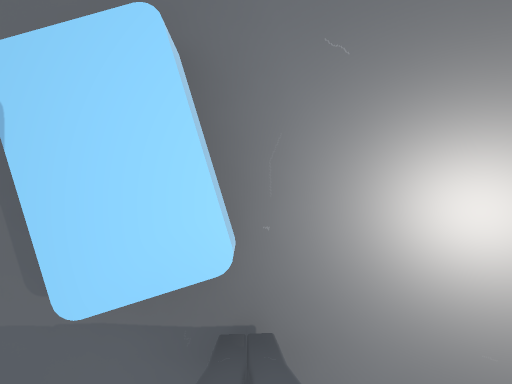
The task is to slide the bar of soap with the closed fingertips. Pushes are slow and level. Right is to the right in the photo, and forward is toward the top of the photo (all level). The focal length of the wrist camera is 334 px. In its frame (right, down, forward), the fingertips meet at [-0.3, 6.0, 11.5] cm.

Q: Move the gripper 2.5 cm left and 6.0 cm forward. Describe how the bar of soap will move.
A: It slides, and turns counterclockwise by about 5° (seen from above).

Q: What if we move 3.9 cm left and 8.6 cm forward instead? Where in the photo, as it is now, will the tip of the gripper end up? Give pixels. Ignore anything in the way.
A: [134, 114]
